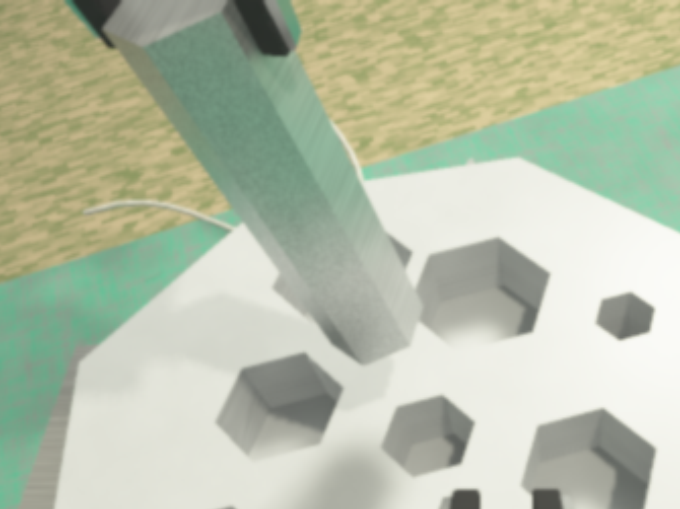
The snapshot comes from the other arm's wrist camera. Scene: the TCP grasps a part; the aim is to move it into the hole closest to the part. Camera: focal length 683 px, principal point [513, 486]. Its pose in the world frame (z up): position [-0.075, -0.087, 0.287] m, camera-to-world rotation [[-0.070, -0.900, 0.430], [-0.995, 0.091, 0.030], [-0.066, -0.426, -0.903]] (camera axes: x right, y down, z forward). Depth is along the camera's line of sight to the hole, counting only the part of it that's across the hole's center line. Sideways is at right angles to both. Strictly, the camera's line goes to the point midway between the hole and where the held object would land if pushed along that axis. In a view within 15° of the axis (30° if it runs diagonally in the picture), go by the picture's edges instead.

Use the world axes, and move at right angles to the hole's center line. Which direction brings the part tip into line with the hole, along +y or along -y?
-y
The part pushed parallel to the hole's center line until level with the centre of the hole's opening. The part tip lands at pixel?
[403, 394]
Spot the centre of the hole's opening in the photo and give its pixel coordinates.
[428, 434]
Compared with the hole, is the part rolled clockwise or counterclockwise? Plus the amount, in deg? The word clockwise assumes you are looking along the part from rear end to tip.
4° counterclockwise
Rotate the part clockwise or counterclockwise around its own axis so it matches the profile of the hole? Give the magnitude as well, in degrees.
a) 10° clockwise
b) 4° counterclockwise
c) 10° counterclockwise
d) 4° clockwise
d
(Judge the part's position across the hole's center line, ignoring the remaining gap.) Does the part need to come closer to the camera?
Yes.
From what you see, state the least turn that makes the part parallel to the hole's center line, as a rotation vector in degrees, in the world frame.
[9, -2, 0]
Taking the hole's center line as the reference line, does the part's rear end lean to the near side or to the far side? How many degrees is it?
5° to the far side
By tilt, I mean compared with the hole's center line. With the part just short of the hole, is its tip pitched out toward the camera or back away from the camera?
Out toward the camera
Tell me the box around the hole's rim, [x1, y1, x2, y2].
[382, 395, 473, 476]
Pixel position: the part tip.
[377, 325]
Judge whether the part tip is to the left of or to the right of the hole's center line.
Left
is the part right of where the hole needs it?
no
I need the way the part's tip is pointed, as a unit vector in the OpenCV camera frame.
[0.22, 0.44, 0.87]
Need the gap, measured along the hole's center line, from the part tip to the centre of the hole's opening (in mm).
43.6
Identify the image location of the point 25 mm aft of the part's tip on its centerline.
[346, 274]
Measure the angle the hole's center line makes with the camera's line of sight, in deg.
31
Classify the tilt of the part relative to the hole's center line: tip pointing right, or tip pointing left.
Right
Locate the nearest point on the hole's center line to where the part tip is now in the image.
[404, 370]
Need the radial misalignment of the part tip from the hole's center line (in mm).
22.3
